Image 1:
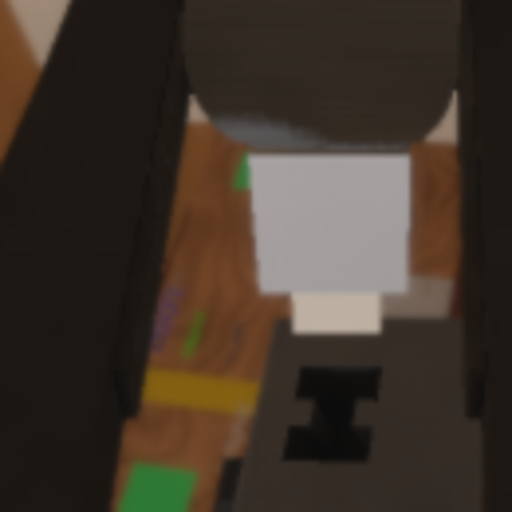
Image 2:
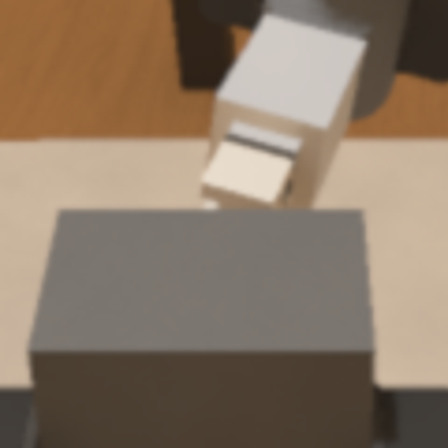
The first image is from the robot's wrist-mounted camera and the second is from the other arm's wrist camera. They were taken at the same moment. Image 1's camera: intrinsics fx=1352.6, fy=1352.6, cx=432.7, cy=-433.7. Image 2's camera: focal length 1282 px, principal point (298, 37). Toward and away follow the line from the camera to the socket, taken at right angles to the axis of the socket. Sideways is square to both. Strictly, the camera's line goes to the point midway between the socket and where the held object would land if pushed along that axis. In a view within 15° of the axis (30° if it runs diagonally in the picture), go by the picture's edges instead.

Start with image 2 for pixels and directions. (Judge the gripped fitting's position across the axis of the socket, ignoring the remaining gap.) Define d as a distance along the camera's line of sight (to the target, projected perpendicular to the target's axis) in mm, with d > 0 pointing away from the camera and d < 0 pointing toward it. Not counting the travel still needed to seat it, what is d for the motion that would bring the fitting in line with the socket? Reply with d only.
-2
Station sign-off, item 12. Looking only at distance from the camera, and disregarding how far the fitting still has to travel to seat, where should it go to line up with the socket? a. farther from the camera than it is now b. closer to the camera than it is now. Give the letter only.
b
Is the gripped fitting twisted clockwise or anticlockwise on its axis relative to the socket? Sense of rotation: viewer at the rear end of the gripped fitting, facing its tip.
anticlockwise
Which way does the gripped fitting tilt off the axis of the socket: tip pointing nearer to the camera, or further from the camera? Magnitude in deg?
0.6° nearer
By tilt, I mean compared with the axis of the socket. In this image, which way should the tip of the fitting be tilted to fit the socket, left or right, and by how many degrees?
Right, 15.9 degrees
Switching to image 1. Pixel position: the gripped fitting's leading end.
(339, 292)
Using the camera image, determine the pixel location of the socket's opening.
(333, 412)
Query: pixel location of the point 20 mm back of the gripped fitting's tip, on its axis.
(335, 151)
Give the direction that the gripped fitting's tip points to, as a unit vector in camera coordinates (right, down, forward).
[-0.02, 0.84, 0.54]
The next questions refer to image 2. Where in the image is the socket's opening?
(171, 309)
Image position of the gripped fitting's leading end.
(232, 219)
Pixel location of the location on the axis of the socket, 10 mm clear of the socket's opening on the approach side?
(179, 231)
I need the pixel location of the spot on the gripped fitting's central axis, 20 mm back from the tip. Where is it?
(288, 109)
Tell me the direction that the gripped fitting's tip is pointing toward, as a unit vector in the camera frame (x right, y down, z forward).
[-0.26, 0.48, -0.84]
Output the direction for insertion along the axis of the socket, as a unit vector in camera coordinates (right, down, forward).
[0.01, 0.53, -0.85]
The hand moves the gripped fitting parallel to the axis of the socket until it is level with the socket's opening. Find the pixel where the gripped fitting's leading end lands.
(227, 334)
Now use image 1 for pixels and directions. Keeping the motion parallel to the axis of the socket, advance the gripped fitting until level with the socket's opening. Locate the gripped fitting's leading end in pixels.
(386, 380)
